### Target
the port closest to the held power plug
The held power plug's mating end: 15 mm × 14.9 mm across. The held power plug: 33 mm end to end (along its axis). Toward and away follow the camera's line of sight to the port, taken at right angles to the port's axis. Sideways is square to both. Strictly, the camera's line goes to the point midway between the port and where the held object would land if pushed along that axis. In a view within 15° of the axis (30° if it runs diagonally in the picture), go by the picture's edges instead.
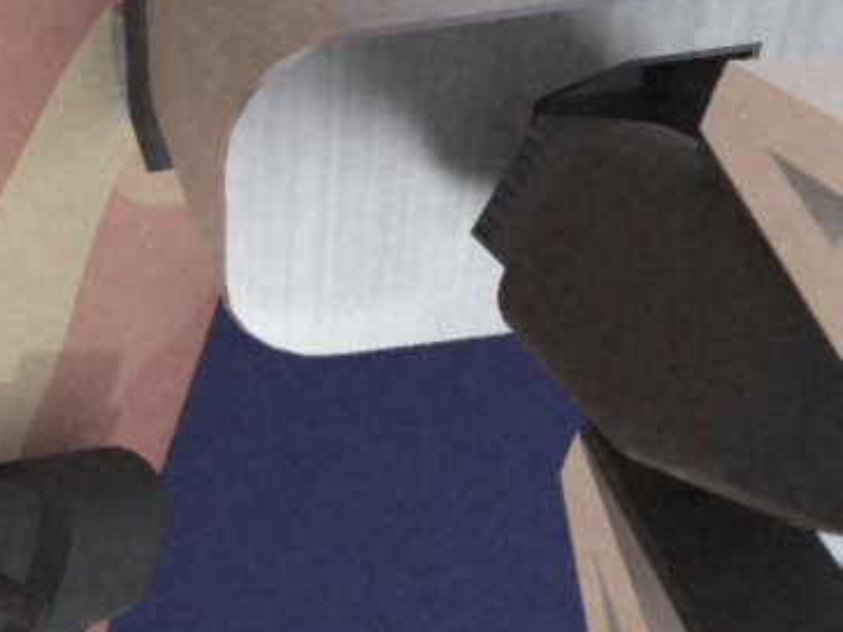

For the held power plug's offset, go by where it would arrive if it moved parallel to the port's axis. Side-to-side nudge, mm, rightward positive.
5 mm
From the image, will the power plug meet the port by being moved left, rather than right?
No
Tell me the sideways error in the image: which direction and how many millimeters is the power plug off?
Left, 5 mm
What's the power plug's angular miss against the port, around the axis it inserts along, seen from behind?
30 degrees clockwise
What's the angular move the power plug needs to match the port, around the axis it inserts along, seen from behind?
30 degrees counterclockwise
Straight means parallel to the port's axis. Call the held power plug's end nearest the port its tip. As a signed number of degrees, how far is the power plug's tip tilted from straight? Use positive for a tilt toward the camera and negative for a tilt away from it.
-17°
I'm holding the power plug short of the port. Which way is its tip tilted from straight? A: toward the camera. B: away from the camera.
B
